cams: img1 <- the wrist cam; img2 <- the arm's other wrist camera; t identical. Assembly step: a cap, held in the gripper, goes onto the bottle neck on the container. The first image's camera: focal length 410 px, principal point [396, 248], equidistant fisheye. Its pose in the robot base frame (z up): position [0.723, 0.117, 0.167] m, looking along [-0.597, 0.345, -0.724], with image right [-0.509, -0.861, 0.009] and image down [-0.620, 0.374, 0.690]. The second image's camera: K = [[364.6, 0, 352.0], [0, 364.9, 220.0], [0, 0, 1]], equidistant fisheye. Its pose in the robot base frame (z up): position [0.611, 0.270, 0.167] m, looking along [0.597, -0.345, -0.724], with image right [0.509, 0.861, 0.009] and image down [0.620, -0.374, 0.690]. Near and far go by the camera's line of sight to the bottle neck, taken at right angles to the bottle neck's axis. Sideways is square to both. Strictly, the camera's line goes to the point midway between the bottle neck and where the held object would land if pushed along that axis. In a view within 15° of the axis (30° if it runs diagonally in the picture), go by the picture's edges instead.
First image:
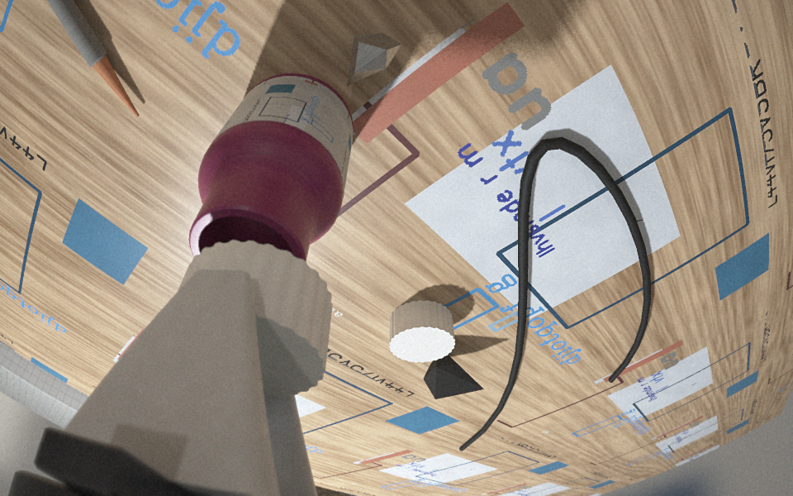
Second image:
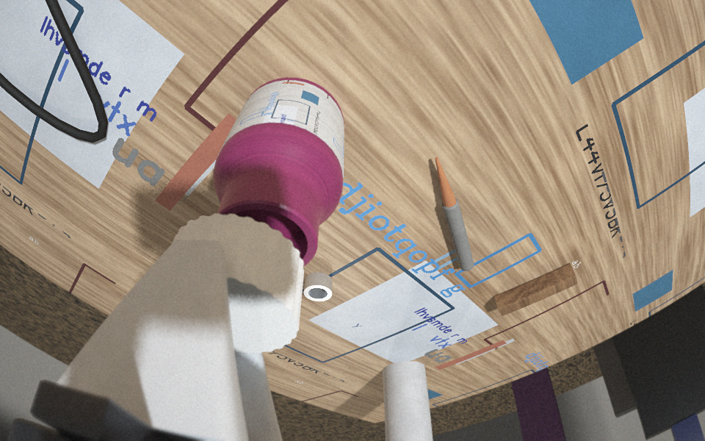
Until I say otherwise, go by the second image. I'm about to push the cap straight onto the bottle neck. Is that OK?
No. Shift the cap 7 mm to the right and 1 mm further from the camera. Then guide it straight on.
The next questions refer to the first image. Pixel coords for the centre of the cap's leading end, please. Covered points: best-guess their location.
[257, 296]
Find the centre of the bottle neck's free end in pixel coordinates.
[245, 255]
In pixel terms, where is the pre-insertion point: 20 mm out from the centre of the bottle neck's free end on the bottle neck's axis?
[228, 307]
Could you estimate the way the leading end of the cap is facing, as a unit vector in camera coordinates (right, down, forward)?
[-0.01, -0.69, 0.72]
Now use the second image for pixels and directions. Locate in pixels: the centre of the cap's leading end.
[237, 263]
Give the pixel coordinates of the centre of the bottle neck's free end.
[263, 242]
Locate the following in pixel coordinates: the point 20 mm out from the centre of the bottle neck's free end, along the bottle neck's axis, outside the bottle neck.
[254, 289]
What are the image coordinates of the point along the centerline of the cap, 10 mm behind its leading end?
[230, 288]
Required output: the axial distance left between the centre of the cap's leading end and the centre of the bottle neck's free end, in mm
13 mm
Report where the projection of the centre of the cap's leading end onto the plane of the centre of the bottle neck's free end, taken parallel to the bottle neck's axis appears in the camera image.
[244, 235]
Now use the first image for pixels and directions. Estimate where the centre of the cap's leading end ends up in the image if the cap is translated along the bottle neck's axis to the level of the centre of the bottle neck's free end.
[266, 264]
